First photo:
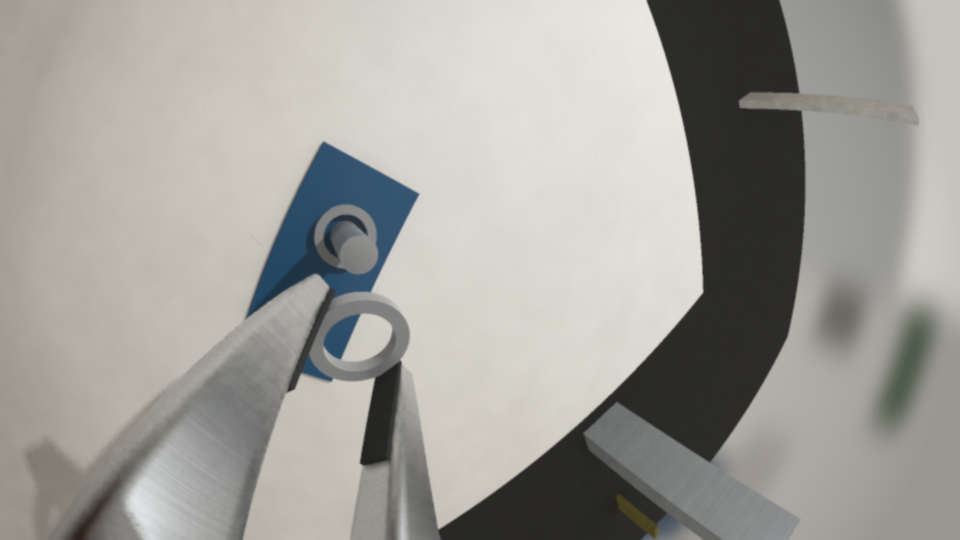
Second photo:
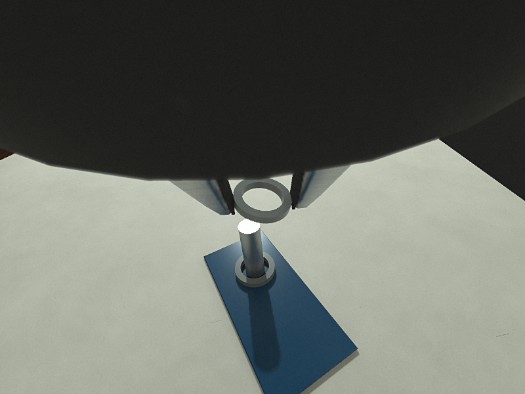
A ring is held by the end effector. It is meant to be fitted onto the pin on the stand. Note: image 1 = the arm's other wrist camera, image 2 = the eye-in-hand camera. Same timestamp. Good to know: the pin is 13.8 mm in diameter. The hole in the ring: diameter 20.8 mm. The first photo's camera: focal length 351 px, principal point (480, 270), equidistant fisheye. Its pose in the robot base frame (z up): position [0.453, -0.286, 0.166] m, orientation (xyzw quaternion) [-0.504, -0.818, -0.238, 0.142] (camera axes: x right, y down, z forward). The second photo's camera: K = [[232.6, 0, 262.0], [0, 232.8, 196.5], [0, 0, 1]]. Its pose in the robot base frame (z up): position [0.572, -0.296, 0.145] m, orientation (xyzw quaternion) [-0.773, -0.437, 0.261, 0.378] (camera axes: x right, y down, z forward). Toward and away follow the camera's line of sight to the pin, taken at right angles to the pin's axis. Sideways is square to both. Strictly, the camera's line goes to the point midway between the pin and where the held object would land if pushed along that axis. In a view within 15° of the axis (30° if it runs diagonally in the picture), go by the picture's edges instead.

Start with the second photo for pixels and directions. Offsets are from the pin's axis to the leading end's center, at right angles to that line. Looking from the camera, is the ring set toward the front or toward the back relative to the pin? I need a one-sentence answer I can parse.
It is set toward the front.

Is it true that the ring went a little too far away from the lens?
No

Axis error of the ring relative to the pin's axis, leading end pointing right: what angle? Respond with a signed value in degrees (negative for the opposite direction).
-11

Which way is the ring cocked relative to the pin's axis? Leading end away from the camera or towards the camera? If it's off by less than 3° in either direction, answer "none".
away

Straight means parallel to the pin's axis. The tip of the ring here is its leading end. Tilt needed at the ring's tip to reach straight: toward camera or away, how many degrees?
Toward, 9°
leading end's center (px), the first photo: (357, 334)
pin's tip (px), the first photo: (359, 255)
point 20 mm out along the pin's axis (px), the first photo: (369, 269)
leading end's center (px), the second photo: (261, 201)
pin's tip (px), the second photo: (248, 225)
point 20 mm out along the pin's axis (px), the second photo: (245, 200)
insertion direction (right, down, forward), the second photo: [0.07, 0.81, 0.58]
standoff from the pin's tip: 28.8 mm
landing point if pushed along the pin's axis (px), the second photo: (265, 241)
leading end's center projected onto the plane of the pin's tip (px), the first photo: (344, 301)

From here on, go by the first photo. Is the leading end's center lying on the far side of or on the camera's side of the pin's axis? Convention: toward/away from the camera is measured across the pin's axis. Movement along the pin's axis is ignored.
far side
